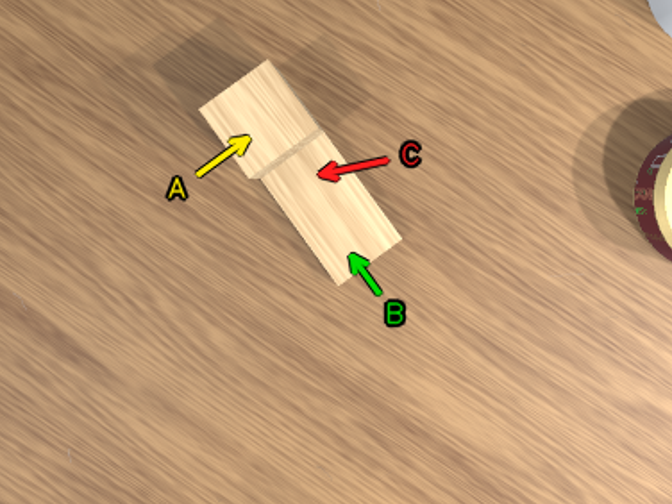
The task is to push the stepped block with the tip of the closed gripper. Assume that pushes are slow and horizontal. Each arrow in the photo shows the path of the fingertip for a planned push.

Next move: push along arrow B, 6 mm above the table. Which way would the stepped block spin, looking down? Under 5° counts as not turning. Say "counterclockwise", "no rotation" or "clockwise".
no rotation
